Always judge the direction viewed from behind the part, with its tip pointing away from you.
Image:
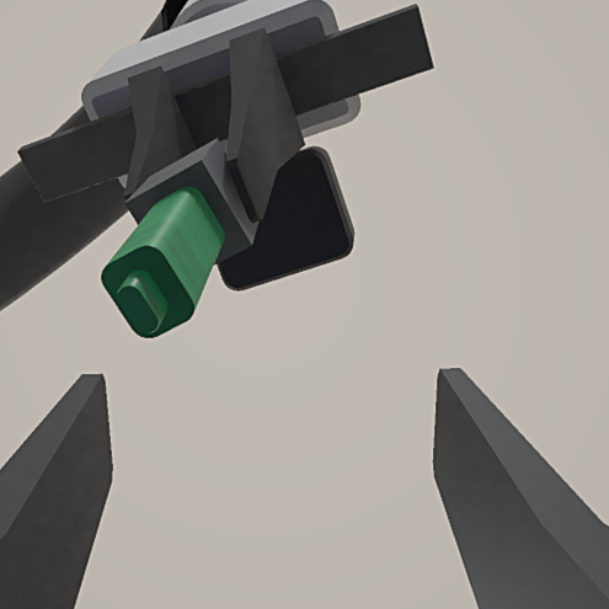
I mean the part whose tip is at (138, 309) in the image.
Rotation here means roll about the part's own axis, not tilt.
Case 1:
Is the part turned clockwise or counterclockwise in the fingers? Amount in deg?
clockwise, 10°
